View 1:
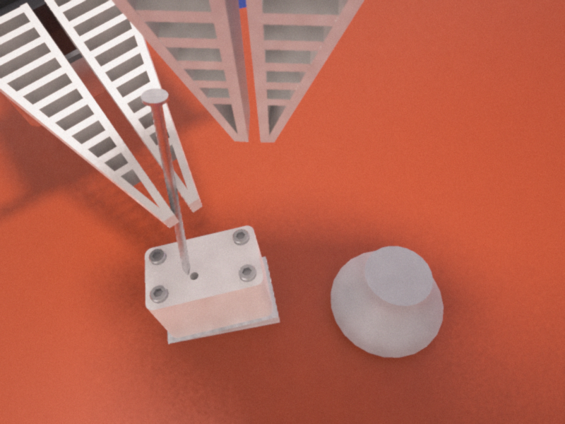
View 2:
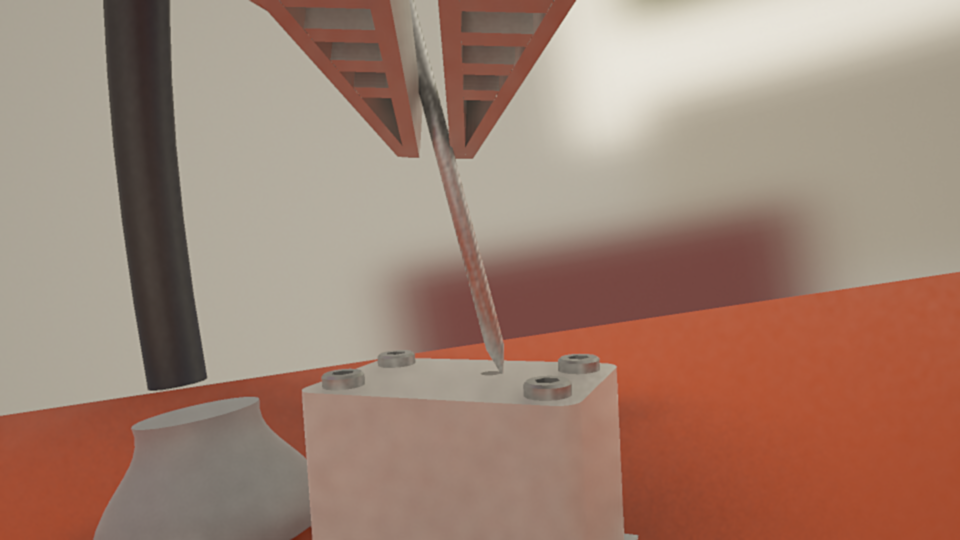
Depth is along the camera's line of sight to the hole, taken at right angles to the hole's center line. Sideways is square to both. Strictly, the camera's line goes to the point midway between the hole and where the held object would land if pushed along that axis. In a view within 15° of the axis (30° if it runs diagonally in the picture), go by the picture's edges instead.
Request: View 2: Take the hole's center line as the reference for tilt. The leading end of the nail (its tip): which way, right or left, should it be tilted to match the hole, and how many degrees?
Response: Left, 11°
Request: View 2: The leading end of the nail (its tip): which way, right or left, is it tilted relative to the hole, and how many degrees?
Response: Right, 11°
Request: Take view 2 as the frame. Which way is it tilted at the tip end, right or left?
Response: right
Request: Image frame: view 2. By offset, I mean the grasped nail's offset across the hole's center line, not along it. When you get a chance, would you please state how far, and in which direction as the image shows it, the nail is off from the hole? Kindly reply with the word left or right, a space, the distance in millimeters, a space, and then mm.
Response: right 1.8 mm
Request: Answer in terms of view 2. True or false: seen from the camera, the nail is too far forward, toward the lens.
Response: True
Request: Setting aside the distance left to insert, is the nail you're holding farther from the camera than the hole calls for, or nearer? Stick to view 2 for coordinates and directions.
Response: Nearer
